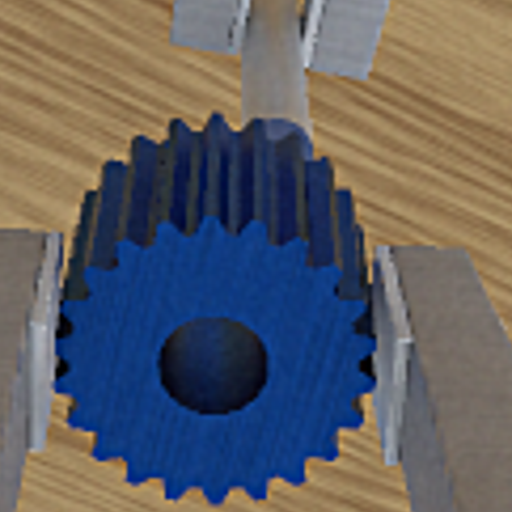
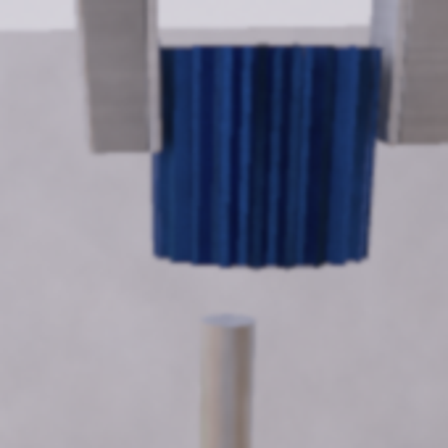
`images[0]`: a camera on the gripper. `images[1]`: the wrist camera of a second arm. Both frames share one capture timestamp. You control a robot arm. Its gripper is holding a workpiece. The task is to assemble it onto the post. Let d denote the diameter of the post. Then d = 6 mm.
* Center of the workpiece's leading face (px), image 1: [218, 249]
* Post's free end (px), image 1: [277, 153]
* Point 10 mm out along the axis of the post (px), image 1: [279, 194]
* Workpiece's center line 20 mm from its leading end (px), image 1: [213, 364]
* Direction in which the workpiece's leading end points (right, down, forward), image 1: [0.04, -0.47, 0.88]
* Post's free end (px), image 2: [228, 320]
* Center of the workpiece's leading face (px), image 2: [260, 255]
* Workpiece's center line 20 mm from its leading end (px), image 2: [266, 52]
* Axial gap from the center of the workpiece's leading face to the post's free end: 5.5 mm
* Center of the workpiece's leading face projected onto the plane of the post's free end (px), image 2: [258, 306]
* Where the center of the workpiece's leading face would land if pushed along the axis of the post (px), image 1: [219, 225]
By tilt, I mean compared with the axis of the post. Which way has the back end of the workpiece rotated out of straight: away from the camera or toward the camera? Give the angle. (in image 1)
Away from the camera, 2.7°
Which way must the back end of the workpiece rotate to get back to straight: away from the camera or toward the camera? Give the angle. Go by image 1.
Toward the camera, 2.7°
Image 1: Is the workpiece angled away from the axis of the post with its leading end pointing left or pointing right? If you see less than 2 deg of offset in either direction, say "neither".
neither
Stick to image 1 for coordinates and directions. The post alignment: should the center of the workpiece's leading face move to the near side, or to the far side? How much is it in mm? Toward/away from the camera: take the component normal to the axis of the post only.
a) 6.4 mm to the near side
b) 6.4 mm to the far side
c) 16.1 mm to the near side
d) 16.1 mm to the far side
a
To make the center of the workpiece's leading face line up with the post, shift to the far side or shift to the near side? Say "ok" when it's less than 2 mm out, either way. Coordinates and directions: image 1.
Near side
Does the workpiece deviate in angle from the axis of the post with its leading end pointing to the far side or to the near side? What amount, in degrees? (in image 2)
Near side, 2.7 deg
